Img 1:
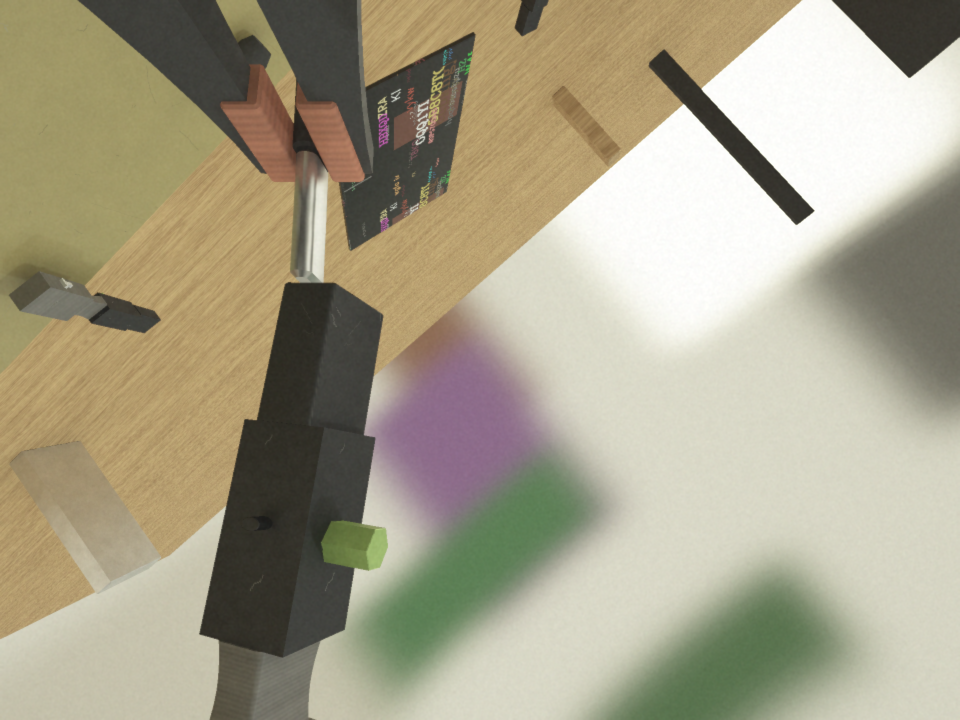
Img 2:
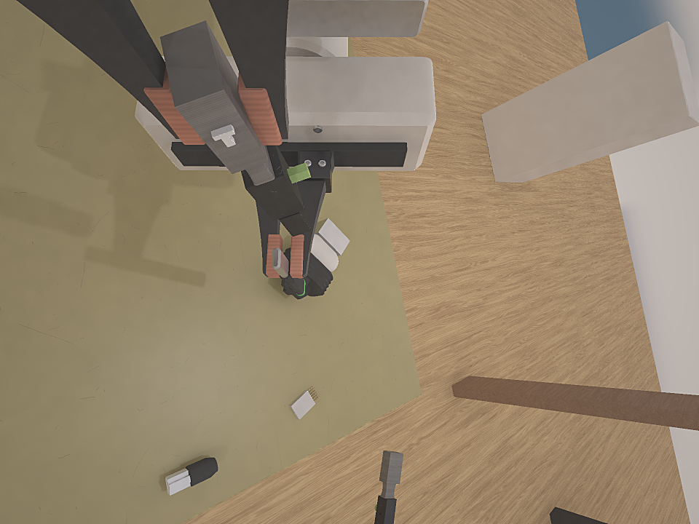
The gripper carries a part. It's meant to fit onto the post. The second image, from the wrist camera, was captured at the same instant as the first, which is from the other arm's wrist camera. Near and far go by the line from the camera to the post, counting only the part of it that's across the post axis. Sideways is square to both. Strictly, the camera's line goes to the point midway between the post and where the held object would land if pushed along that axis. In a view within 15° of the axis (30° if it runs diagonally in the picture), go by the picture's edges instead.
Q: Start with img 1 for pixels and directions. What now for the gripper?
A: Swing the part's back end 8° to the right, pivoting on its leading end. Twist it 18° clockwise, as seen from its back end. Move the part 5.2 mm to the left and 18.7 mm further from the camera. Then slide it straight on.

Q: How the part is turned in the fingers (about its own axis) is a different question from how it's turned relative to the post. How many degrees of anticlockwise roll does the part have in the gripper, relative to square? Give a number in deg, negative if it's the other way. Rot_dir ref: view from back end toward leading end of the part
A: +18
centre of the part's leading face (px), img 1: [337, 299]
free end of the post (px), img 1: [306, 283]
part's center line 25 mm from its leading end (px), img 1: [308, 458]
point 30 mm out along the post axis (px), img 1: [298, 442]
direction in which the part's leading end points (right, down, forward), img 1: [0.12, -0.97, 0.20]
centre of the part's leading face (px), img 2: [297, 219]
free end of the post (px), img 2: [275, 257]
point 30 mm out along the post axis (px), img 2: [260, 240]
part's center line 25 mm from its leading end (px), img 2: [281, 195]
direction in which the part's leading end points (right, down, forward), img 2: [0.12, 0.26, 0.96]
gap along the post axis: 7.6 mm
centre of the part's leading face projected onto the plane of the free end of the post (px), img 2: [299, 224]
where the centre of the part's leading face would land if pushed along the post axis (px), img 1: [339, 253]

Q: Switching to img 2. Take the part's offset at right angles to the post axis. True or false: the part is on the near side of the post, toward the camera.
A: False

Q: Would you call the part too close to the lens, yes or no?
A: No
